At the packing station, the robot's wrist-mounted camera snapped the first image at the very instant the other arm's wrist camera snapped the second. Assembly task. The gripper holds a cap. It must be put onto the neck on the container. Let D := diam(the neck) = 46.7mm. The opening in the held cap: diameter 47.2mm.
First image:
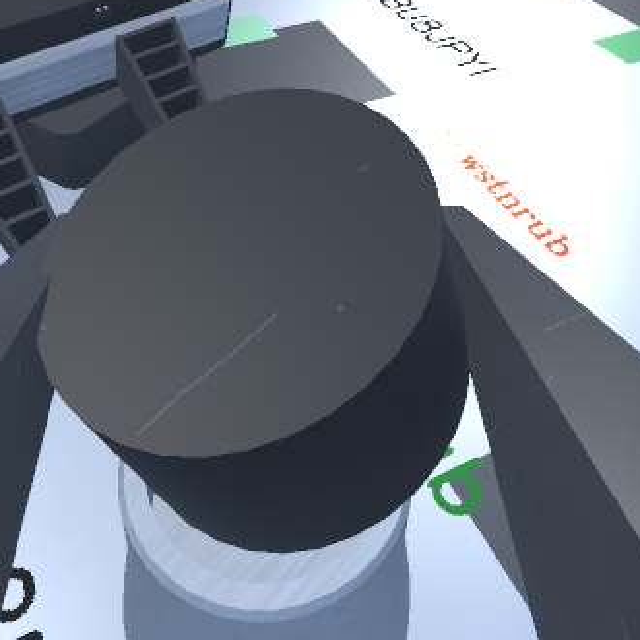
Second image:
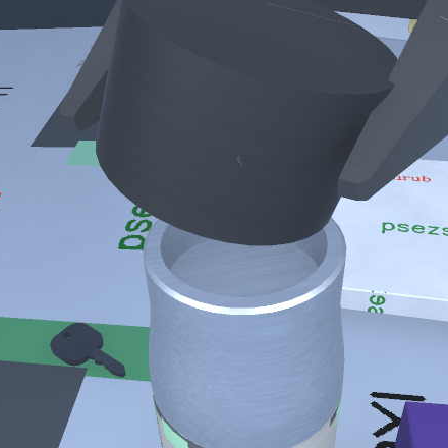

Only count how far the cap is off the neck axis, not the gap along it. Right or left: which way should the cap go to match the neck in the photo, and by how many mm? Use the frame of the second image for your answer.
Right, 5 mm
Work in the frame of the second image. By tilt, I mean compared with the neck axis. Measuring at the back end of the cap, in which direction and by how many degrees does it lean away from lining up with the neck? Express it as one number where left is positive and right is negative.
-19°
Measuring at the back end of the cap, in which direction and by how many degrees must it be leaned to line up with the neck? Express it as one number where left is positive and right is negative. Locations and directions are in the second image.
+19°
